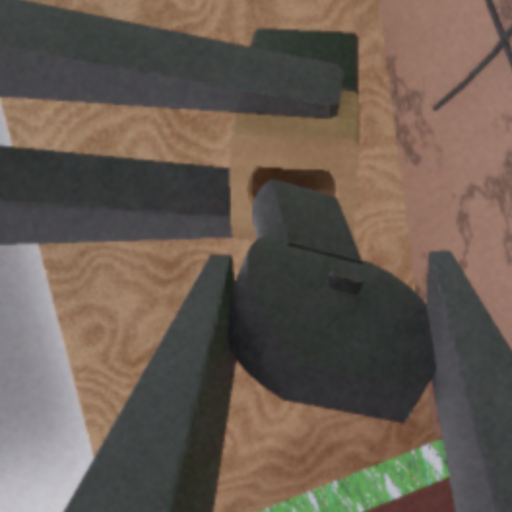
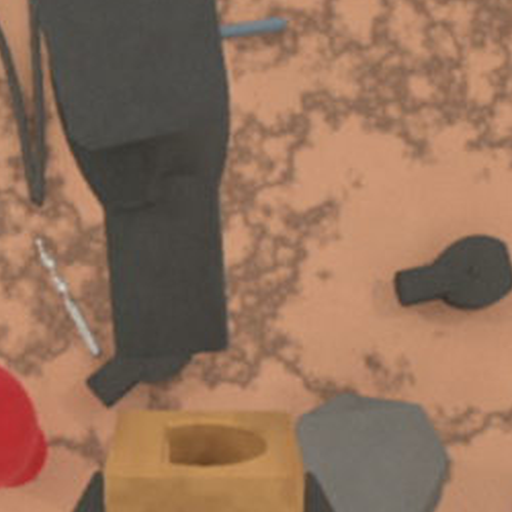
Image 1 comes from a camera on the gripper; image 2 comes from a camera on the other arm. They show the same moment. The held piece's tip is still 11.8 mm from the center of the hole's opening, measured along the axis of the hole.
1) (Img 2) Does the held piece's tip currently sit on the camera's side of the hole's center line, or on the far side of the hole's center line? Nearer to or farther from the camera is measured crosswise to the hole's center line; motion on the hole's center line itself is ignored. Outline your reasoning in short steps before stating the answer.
Img 2: tip at (169, 353), hole at (204, 440)
Img 1: tip at (294, 207), hole at (293, 191)
Let g be the gap along the axis, d the offset away from img 2's camera, and s the offset to the right in img 2
s ≈ -4.6 mm
In img 2 it looks 11.3 mm out along the axis: 0.93 g + 0.36 d + 0.01 s = 11.3
In img 1 it looks 0.5 mm across the axis (right is positive): 1.0 d + 0.08 s = 0.5
Solving: g = 11.9 mm, d = 0.9 mm
=> far side
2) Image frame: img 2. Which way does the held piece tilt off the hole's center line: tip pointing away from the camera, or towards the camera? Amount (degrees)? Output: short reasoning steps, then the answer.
If it were straight, the held piece would be seen about 74° from end-on
It's seen about 87° from end-on
Its rear end leans 87 - 74 = 13° away from the camera, so its tip points towards the camera
=> towards, 13°
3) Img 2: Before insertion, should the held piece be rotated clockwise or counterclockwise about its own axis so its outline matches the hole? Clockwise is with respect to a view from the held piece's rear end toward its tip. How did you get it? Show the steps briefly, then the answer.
Across its tip, its midline runs from (128, 355) to (211, 351)
Matched to the hole, that would run from (124, 356) to (214, 349)
So it's rolled about 22° clockwise
=> counterclockwise
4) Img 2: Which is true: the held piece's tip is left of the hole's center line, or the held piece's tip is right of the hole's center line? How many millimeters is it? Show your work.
Tip at (169, 353), hole at (204, 440)
Gap along the axis ≈ 11.8 mm
Pushed straight in, it lands at (170, 438)
Its miss has a component of 34.1 px left
Scale that way ≈ 7.48 px/mm
Offset = 34.1 / 7.48 = 4.6 mm
=> left, 4.6 mm
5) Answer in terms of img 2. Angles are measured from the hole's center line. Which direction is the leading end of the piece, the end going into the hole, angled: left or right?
right
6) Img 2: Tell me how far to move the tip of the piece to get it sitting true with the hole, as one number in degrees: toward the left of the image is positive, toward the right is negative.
4°
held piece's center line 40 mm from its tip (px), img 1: (339, 350)
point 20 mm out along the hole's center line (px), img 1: (287, 255)
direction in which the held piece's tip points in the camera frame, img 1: [-0.18, -0.49, 0.85]
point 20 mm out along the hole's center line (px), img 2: (204, 292)
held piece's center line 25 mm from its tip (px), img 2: (154, 155)
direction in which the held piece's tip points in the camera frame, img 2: [0.07, 0.99, 0.14]
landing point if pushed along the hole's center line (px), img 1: (297, 172)
